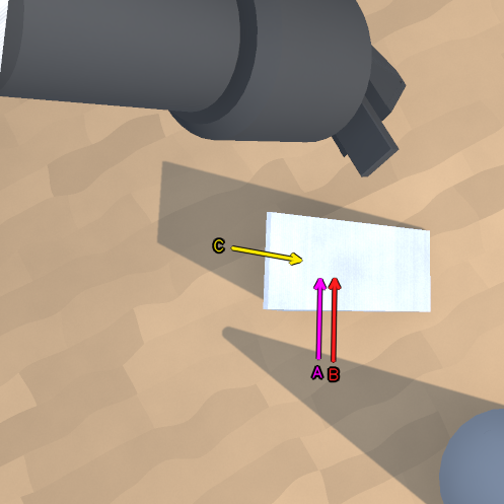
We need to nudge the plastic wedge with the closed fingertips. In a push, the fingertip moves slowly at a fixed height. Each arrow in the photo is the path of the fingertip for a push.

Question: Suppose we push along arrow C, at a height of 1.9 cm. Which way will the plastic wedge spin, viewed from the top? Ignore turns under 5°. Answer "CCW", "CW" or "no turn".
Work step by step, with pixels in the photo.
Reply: The push goes from (232, 248) to (299, 260).
In the photo, it goes mostly right.
The center of mass is at (333, 267).
The push's line passes through the center of mass.
Pushing right, through the center of mass, slides it with almost no turn.
Answer: no turn
